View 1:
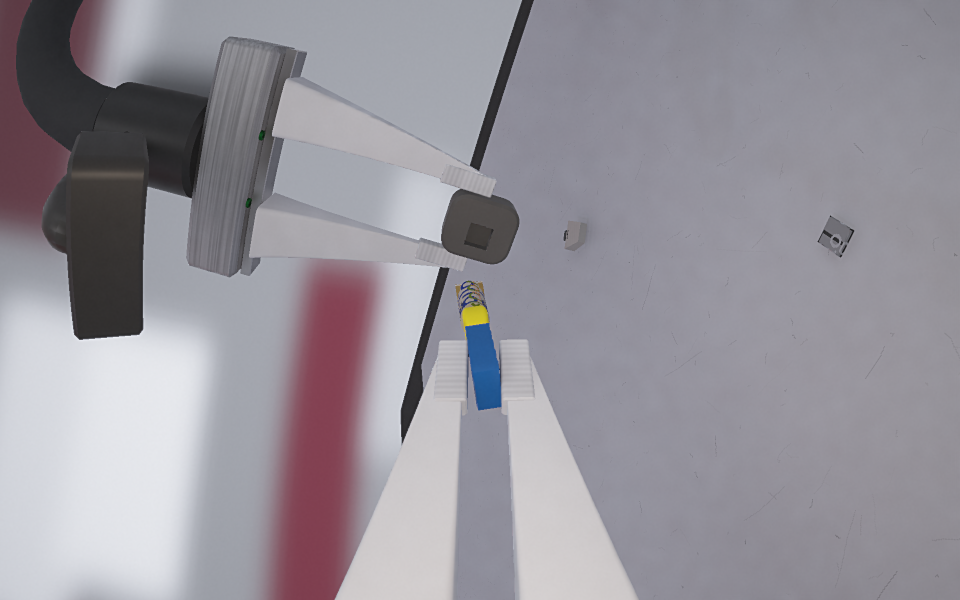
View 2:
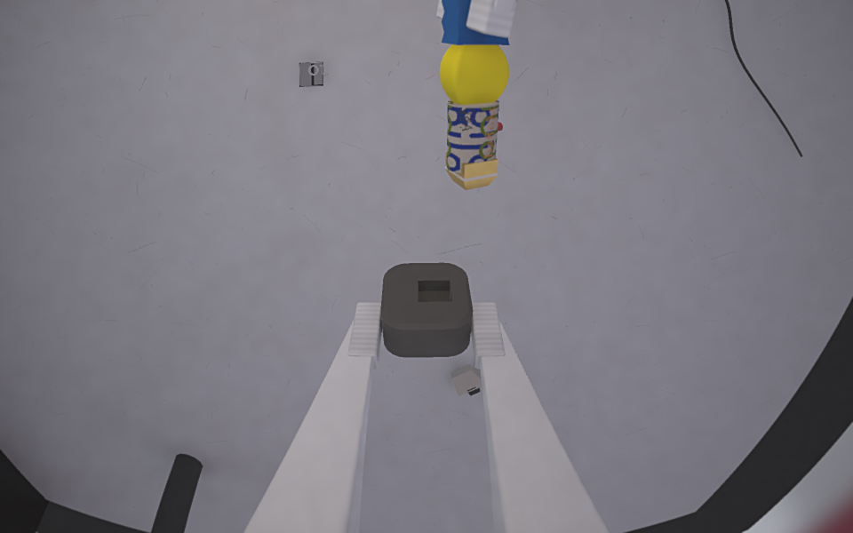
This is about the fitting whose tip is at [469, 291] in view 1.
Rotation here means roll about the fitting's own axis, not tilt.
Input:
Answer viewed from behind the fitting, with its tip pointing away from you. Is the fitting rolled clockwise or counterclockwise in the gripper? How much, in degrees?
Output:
Counterclockwise, 5°
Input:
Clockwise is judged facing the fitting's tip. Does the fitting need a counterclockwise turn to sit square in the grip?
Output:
Yes
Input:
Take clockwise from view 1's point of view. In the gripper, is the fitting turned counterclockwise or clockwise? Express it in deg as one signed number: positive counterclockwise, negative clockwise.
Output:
5
